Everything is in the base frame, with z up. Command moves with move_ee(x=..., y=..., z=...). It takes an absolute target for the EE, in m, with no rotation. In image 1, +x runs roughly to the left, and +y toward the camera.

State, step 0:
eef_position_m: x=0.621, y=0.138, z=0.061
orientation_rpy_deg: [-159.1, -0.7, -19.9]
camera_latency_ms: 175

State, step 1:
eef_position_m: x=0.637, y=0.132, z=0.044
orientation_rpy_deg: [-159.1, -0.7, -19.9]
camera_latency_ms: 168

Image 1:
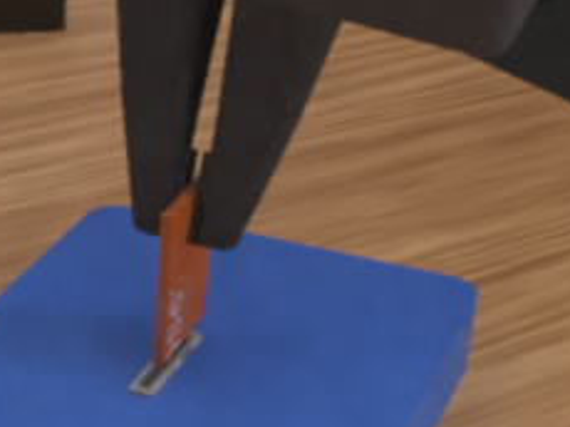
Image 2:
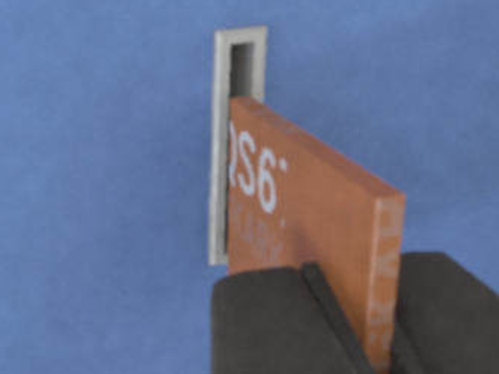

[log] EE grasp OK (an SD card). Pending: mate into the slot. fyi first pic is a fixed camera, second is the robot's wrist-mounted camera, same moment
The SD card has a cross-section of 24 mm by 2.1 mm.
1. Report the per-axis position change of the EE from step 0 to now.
x=0.016, y=-0.006, z=-0.017

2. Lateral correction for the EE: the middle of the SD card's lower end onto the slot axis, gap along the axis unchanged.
move_ee(x=0.639, y=0.136, z=0.044)

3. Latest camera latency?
168 ms

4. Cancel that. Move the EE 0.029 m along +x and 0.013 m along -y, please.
move_ee(x=0.666, y=0.119, z=0.044)
